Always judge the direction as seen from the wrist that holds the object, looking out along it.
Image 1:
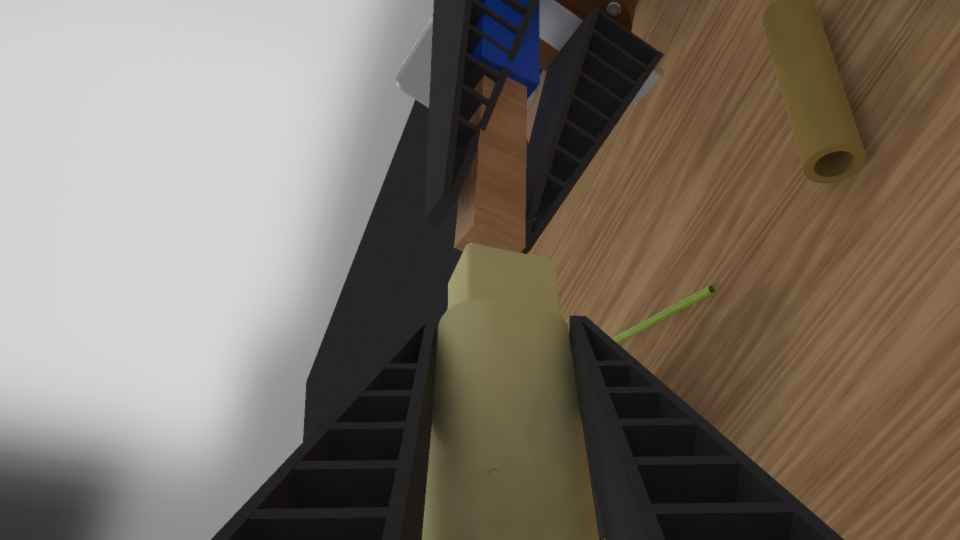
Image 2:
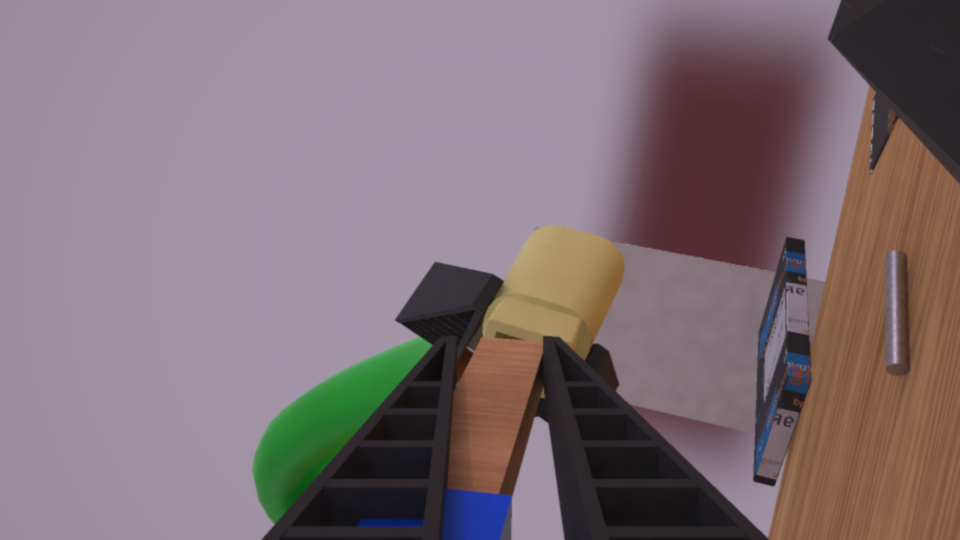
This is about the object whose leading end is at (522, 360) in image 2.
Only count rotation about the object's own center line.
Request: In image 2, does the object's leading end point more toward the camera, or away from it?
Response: Toward
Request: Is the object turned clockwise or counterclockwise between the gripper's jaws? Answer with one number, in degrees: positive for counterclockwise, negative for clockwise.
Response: -18
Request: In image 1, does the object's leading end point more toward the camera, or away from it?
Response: Away
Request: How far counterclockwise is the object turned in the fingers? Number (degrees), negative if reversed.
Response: -18
